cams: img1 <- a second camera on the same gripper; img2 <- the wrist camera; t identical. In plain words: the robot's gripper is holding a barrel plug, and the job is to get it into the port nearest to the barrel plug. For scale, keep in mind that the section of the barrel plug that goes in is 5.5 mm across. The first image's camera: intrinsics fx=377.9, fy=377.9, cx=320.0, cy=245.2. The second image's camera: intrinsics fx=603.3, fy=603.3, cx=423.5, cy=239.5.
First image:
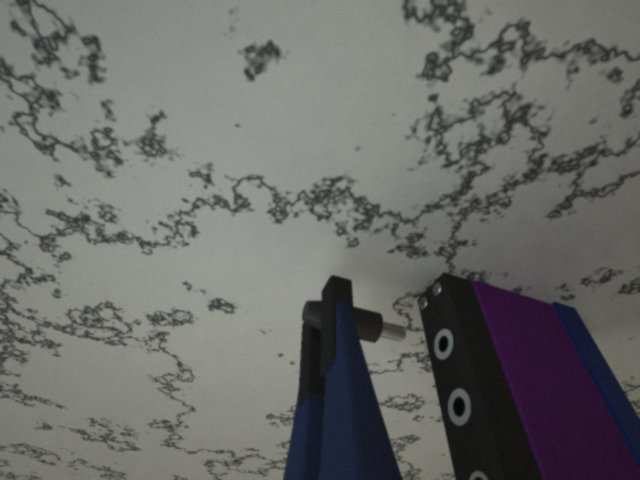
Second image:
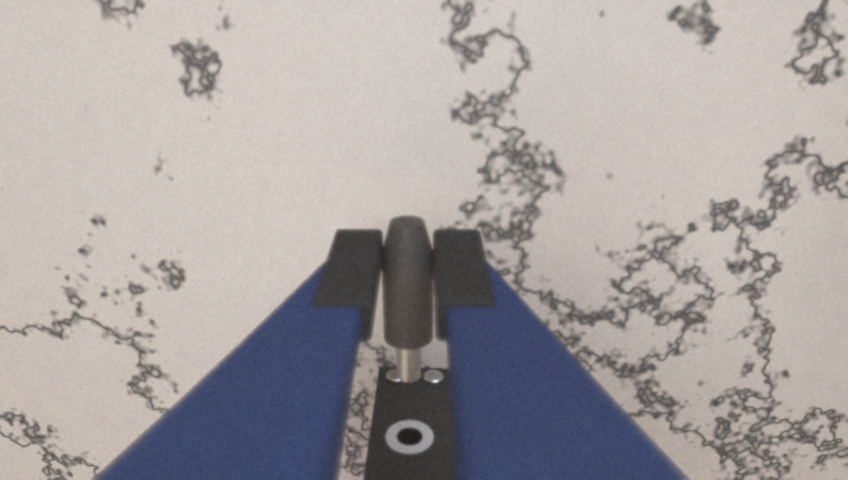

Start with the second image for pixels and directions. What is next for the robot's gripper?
It's lined up and straight, so guide it straight in.
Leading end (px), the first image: (403, 334)
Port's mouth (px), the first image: (443, 343)
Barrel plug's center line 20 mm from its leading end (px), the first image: (352, 322)
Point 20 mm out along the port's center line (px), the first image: (396, 331)
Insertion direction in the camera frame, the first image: [0.93, 0.28, 0.24]
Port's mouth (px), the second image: (409, 436)
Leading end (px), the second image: (409, 377)
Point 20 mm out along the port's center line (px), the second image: (410, 365)
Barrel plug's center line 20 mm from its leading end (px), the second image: (408, 299)
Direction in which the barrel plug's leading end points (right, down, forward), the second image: [0.00, 0.92, 0.40]
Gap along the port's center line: 16.8 mm
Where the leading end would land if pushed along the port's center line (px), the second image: (408, 436)
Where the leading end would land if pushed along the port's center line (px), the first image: (442, 344)
